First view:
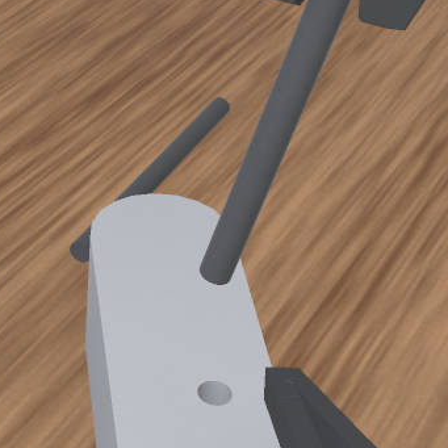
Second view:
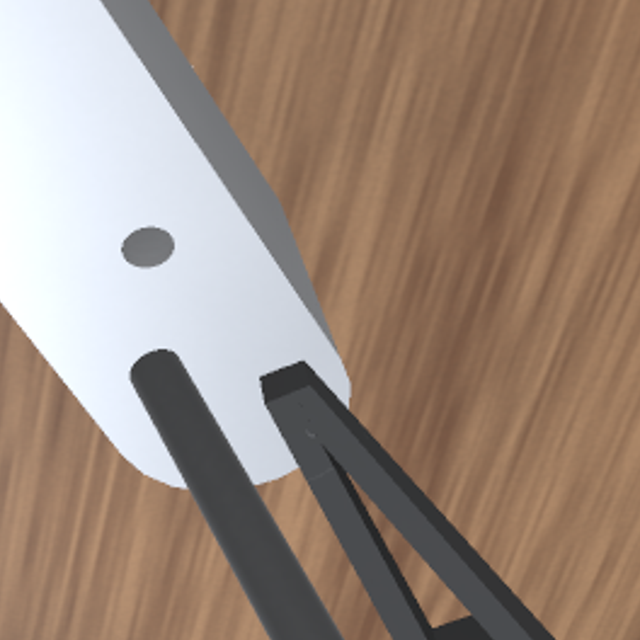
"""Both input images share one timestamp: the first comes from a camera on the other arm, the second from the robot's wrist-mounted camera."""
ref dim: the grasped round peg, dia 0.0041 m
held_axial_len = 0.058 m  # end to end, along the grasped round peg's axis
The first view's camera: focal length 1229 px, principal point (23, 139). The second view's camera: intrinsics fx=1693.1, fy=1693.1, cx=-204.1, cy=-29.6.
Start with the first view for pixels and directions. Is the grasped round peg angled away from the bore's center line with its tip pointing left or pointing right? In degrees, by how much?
Left, 12°
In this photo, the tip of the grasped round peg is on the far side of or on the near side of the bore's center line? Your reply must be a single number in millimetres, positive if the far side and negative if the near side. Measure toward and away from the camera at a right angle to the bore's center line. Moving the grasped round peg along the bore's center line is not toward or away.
3.2
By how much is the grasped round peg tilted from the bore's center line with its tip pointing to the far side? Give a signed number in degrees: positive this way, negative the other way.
4
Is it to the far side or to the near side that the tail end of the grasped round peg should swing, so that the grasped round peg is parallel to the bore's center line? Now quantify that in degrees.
Far side, 4°
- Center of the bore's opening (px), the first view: (214, 393)
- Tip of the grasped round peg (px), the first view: (215, 272)
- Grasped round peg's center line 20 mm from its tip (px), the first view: (266, 150)
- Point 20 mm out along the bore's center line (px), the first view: (230, 271)
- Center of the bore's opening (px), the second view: (148, 247)
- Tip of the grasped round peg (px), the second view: (155, 370)
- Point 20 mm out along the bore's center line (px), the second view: (195, 423)
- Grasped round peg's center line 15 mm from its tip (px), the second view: (241, 523)
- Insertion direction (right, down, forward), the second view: [0.00, -0.51, 0.86]
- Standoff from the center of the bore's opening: 17.0 mm
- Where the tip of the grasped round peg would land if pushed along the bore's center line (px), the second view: (118, 225)
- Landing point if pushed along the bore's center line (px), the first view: (203, 373)
